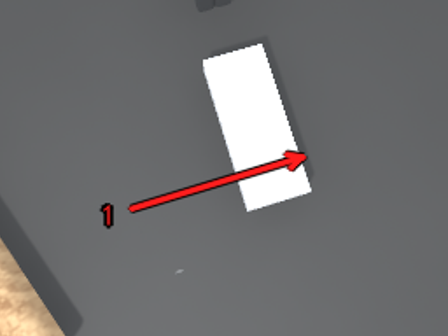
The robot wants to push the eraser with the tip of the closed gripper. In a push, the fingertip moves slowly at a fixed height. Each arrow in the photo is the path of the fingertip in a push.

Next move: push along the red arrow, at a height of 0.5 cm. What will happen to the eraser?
It slides, and turns counterclockwise by about 50° (seen from above).
